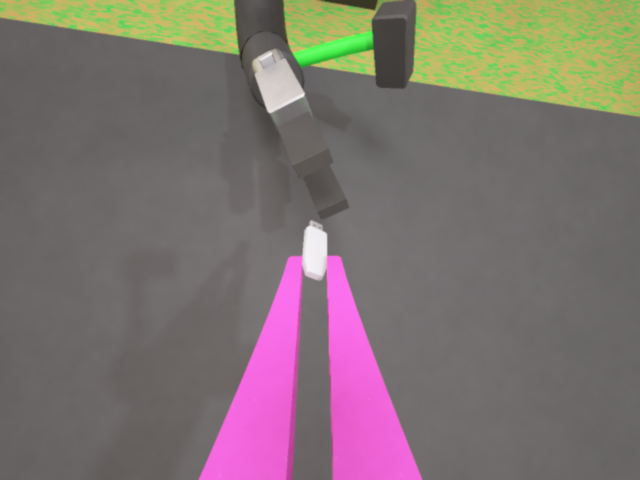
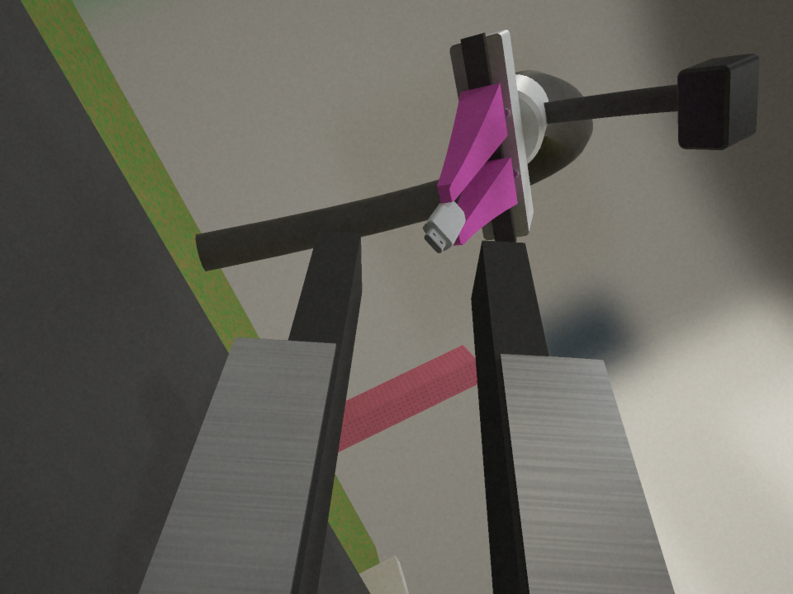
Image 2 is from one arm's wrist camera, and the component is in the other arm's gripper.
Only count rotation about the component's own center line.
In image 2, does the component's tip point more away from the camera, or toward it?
toward

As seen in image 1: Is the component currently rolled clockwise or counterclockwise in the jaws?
clockwise

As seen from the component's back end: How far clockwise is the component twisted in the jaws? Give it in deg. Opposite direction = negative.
+31.2

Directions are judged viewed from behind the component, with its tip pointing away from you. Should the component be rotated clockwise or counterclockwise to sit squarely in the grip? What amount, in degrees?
counterclockwise, 31.2°
